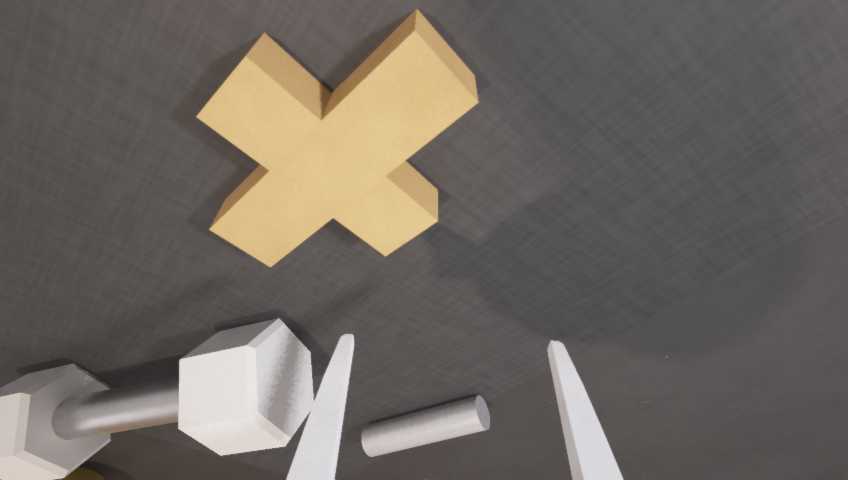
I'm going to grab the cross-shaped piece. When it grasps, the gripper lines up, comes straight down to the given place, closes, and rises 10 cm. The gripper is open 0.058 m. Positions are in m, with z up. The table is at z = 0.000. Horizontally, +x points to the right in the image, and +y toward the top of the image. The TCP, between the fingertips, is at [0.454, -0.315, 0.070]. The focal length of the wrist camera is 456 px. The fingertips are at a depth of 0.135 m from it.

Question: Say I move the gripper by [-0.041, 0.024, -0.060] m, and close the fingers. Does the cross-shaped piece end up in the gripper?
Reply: Yes.

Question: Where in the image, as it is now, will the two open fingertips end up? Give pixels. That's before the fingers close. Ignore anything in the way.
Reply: [253, 156] and [415, 162]
